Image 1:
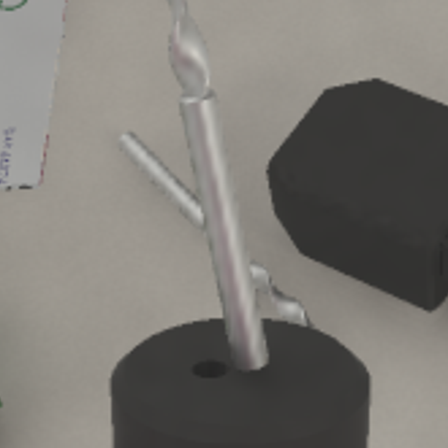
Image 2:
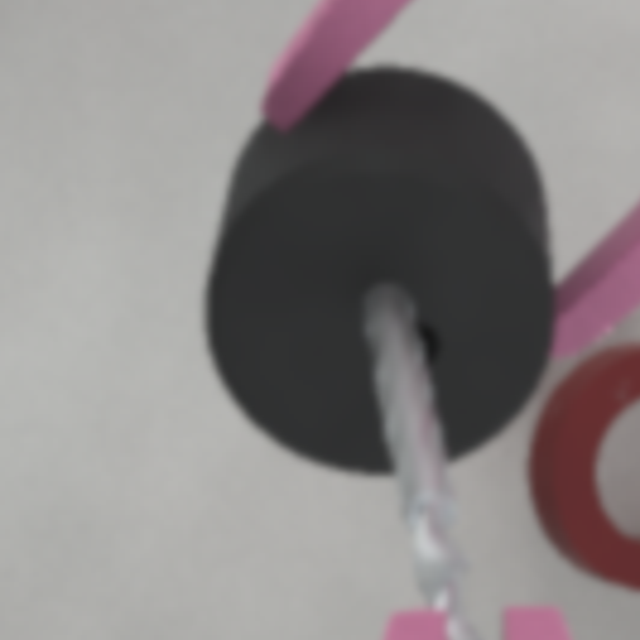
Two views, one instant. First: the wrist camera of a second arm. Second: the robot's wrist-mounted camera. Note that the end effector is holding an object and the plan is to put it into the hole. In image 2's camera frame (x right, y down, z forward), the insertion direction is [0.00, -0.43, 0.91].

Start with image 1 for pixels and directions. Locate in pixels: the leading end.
(252, 365)
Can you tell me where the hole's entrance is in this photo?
(210, 369)
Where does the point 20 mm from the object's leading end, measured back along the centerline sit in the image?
(208, 150)
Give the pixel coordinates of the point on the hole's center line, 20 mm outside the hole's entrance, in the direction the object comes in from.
(208, 155)
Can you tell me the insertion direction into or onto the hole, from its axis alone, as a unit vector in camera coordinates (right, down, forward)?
[0.00, 0.88, 0.47]
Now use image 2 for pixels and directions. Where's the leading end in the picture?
(385, 302)
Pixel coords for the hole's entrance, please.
(414, 345)
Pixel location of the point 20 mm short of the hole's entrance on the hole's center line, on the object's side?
(409, 477)
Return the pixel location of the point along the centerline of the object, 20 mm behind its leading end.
(421, 470)
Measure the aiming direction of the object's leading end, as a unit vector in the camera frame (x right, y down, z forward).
[-0.13, -0.54, 0.83]
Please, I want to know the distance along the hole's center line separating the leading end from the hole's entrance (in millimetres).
1.1
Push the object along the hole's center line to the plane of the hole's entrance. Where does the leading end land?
(386, 295)
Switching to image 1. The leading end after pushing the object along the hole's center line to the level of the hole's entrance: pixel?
(252, 376)
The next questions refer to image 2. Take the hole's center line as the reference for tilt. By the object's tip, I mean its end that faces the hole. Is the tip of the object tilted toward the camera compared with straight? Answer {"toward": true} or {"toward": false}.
{"toward": true}
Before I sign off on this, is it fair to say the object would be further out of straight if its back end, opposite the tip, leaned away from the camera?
Yes
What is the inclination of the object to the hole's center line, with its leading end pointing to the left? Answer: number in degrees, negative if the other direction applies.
8
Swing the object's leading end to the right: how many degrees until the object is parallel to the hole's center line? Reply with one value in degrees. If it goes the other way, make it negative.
8
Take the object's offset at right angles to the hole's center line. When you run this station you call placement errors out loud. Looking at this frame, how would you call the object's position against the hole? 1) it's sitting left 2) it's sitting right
1
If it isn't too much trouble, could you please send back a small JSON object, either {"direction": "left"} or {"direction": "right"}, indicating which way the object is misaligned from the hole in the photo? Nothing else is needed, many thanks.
{"direction": "left"}
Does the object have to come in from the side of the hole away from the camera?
No
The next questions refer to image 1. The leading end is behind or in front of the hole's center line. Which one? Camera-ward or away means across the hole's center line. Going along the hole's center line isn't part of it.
in front
